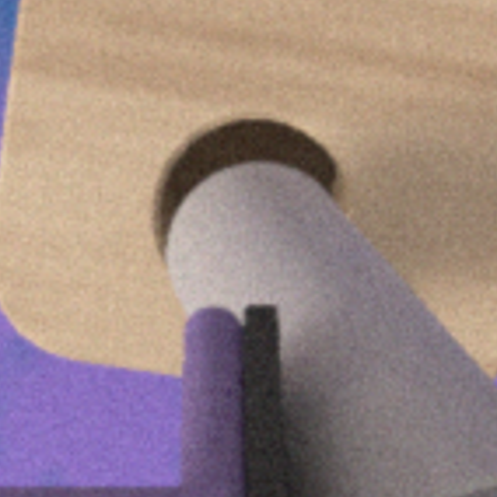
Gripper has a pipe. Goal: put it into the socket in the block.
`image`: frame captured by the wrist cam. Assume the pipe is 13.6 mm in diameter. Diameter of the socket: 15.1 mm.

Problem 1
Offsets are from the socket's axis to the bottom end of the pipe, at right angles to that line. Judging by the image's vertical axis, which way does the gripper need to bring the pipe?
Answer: Up
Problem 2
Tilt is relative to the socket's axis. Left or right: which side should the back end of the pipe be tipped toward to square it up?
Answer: Left
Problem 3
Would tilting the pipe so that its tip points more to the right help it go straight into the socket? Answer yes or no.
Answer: yes
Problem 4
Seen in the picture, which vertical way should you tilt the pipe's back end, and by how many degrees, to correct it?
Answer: Up, 4°
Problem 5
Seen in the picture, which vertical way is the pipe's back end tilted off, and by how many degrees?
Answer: Down, 4°
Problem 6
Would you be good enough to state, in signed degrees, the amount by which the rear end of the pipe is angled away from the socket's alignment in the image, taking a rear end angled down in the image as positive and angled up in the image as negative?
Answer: +4°
